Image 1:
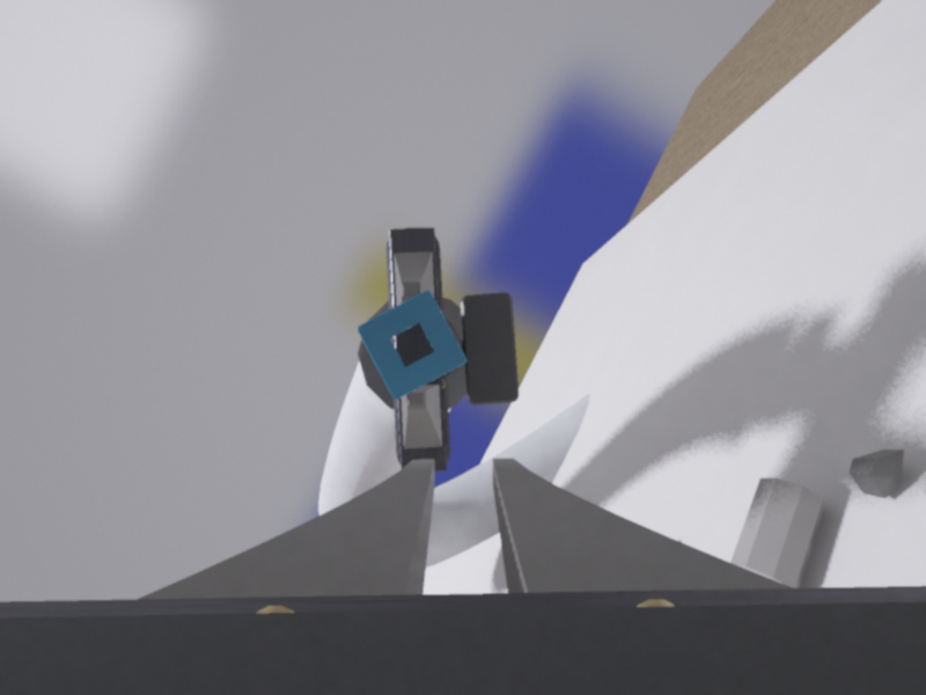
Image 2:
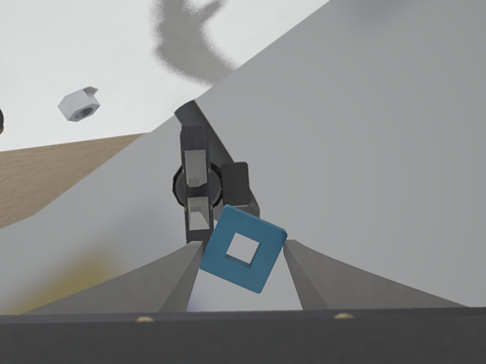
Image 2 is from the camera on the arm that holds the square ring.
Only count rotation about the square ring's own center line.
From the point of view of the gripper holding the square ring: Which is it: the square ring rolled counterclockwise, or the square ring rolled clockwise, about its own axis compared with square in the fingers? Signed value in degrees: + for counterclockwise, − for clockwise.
-25
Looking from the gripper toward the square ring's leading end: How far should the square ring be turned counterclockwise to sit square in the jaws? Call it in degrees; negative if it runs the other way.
25
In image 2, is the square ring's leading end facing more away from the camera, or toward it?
Away
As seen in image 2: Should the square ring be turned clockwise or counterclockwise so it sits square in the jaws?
Counterclockwise
